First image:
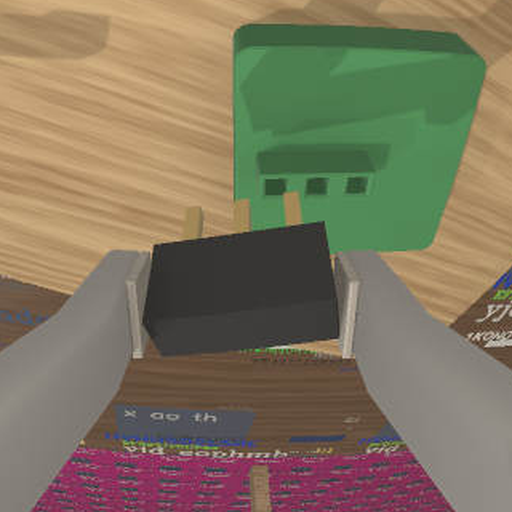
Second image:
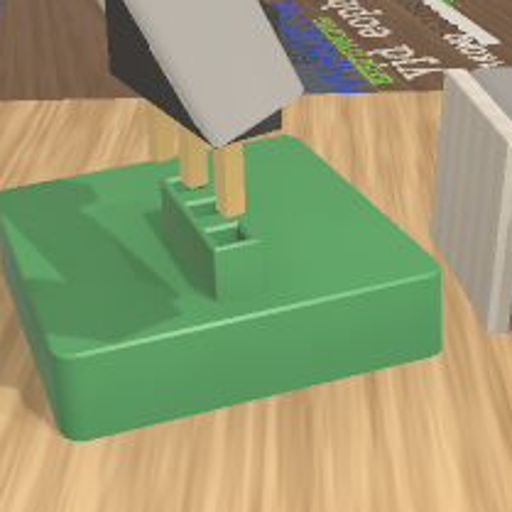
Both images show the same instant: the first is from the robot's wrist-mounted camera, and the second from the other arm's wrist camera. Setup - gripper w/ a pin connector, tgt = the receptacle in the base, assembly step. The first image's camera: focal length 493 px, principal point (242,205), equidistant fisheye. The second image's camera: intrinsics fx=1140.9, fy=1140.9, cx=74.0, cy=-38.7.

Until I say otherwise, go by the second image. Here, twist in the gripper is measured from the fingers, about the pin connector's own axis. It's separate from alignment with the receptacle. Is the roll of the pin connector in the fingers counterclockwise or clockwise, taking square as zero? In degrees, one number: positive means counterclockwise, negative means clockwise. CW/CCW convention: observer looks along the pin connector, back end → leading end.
11

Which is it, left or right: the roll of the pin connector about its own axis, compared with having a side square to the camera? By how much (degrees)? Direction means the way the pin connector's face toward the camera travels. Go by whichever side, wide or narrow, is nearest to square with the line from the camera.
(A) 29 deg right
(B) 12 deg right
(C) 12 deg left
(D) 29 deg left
A

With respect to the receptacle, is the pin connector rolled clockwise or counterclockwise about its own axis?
Counterclockwise

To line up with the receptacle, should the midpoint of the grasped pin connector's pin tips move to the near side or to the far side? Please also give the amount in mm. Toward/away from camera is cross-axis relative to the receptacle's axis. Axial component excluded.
Far side, 24.1 mm

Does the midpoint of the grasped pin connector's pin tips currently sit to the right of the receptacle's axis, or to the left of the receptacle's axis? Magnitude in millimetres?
Left, 2.0 mm

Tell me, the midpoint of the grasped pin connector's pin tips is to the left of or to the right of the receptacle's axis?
Left

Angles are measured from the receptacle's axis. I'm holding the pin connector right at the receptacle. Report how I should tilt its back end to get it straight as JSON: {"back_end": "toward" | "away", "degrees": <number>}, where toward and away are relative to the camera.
{"back_end": "away", "degrees": 2}
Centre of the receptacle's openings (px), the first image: (317,187)
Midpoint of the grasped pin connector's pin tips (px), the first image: (242,205)
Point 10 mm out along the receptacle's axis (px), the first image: (323,210)
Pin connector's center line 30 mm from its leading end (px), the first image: (242,303)
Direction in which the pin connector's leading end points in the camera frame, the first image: [0.00, -0.66, 0.75]
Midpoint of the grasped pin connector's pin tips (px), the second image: (194,182)
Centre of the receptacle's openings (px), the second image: (206,206)
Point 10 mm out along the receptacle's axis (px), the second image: (203,161)
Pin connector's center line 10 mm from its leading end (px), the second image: (191,131)
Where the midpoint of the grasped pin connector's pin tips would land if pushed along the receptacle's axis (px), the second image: (201,268)
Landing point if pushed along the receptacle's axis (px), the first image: (239,163)
